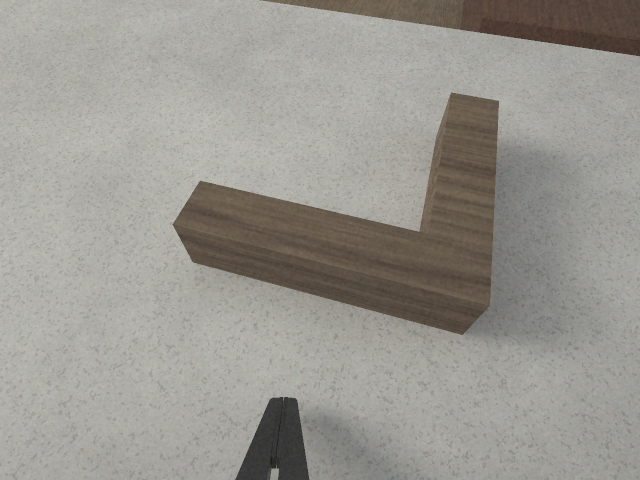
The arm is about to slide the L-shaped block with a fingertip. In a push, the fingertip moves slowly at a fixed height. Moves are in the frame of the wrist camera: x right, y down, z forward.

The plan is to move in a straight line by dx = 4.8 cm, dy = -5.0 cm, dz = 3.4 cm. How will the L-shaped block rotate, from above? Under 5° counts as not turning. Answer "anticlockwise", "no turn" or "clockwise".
anticlockwise
